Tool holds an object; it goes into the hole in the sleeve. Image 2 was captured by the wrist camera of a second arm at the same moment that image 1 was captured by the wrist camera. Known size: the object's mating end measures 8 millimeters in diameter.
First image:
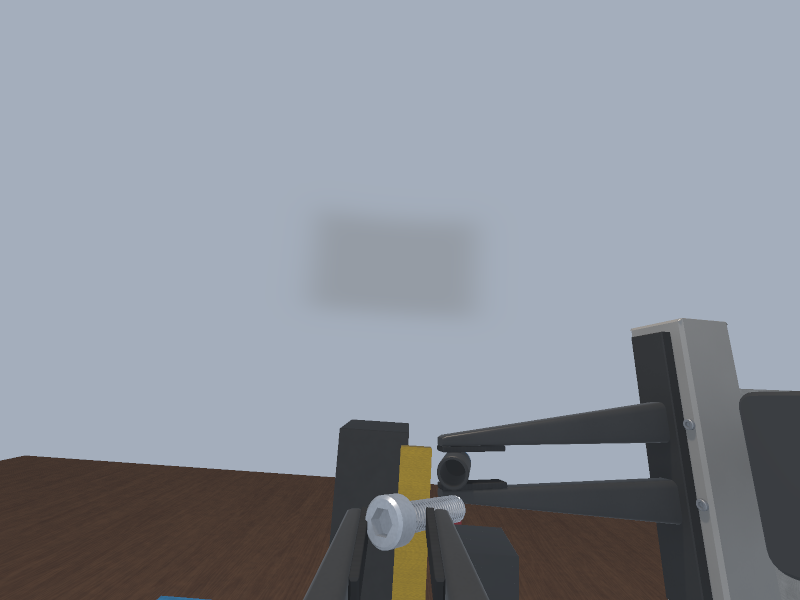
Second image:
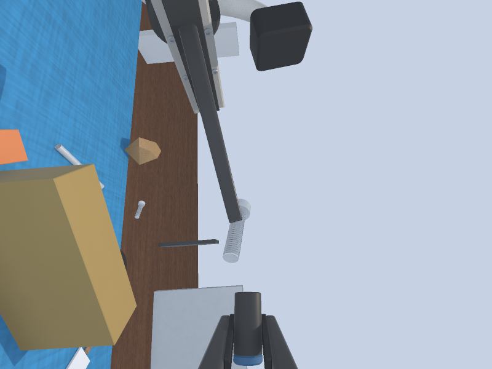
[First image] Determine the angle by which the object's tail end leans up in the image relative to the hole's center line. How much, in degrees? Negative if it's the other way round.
6.3

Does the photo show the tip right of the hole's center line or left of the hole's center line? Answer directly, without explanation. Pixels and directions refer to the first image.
right

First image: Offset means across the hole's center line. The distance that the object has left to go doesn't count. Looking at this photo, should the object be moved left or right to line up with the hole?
It should be moved left.

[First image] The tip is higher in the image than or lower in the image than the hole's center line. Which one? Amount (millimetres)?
lower, 8.2 mm
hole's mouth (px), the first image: (452, 473)
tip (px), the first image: (455, 508)
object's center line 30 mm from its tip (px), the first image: (399, 519)
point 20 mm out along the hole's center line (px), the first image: (447, 484)
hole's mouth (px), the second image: (247, 292)
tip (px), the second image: (230, 258)
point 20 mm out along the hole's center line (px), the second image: (247, 248)
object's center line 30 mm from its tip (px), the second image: (239, 214)
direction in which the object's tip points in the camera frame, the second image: [-0.10, 0.60, -0.79]
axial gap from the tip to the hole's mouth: 14.7 mm
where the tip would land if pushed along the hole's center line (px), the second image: (229, 292)
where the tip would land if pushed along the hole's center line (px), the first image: (458, 497)
